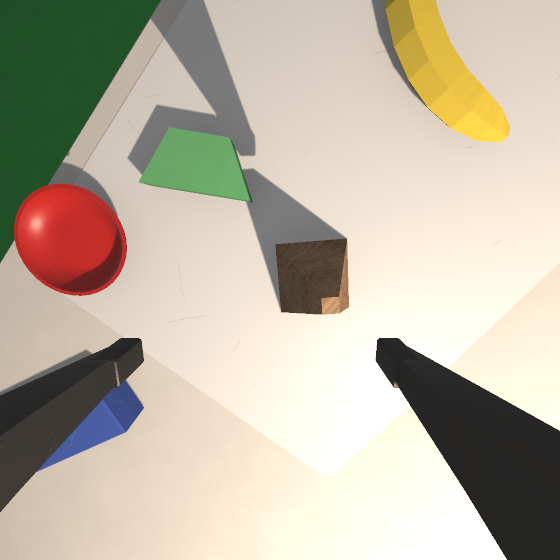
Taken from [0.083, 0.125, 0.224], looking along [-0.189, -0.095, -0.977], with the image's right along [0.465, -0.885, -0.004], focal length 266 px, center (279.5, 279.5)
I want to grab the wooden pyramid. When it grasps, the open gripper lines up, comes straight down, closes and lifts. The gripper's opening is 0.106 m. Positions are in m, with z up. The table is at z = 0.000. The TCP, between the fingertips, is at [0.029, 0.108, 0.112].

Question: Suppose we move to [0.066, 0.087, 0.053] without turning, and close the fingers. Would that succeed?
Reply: Yes

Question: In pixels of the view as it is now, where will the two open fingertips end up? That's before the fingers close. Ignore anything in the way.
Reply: [239, 274] and [402, 273]

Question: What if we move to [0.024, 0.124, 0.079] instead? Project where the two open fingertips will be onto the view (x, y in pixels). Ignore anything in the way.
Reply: [143, 317] and [327, 316]

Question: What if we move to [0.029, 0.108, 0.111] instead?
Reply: [144, 348] and [376, 348]

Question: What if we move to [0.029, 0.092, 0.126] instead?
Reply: [162, 382] and [420, 382]

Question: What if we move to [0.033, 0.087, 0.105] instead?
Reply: [193, 354] and [412, 354]
